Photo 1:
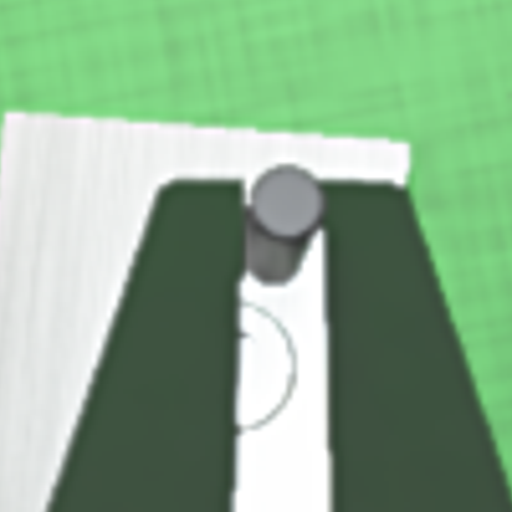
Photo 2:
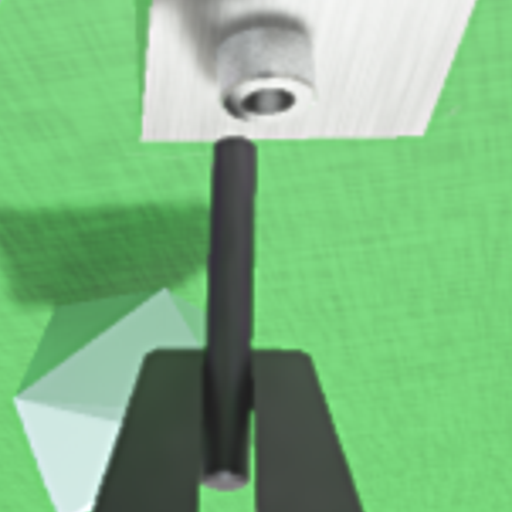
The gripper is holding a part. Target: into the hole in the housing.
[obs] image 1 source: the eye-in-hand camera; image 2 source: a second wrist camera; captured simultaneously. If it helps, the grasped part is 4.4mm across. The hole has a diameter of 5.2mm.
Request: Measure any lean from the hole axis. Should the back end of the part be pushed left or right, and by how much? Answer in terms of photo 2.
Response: Right, 5°
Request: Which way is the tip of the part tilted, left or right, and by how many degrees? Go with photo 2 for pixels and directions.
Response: Right, 5 degrees
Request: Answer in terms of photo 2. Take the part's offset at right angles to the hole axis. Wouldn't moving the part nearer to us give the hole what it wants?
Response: Yes
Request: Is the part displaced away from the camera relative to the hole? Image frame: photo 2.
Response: Yes
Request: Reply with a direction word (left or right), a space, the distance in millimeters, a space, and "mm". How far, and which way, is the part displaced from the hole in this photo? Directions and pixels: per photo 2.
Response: left 3.5 mm
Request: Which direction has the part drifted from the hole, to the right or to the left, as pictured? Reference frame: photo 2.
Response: It has drifted to the left.
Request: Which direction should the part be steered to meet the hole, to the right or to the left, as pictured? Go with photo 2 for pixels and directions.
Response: It should be steered to the right.
